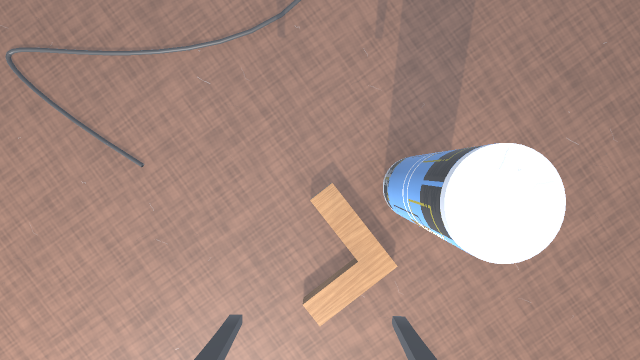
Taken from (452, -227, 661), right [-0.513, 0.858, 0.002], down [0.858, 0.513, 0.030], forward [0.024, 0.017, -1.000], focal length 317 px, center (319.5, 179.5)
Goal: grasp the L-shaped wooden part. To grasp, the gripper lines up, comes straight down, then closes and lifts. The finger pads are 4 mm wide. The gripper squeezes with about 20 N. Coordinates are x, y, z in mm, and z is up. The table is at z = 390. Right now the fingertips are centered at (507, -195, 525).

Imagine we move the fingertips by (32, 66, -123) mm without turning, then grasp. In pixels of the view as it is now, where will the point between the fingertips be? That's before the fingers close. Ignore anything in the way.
(366, 322)

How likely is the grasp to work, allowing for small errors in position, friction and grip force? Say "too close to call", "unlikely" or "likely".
unlikely

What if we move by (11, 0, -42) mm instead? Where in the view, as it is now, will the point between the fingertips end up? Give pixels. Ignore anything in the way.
(307, 301)

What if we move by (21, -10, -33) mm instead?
(281, 314)
